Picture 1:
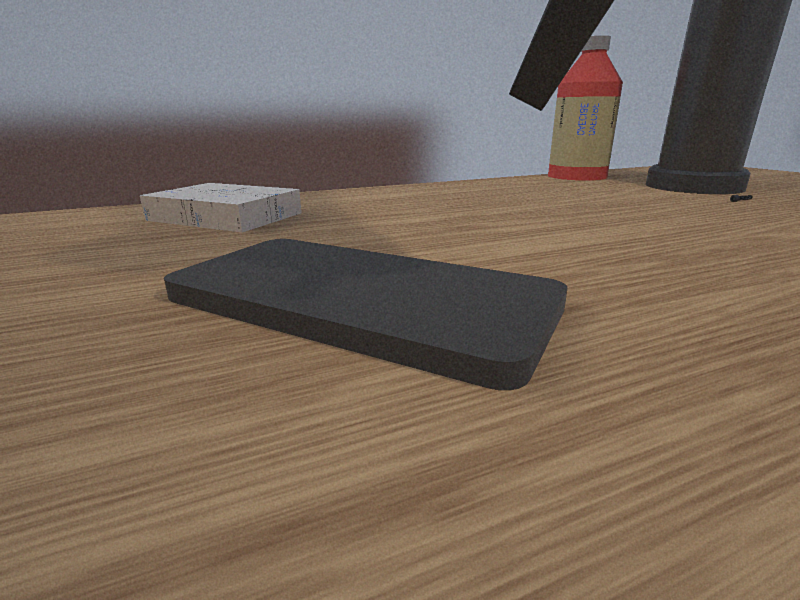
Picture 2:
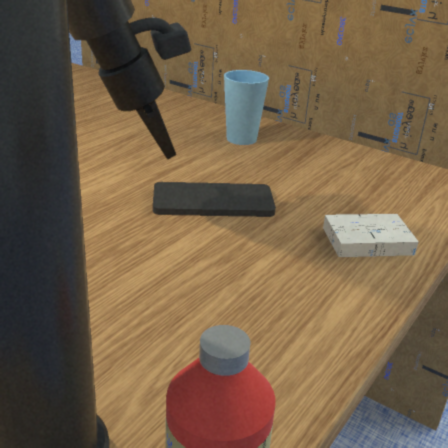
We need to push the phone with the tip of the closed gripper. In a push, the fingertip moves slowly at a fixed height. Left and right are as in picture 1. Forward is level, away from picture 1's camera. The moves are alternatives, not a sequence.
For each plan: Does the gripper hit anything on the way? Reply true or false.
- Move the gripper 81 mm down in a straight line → true
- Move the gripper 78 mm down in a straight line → true
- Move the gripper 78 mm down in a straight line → true
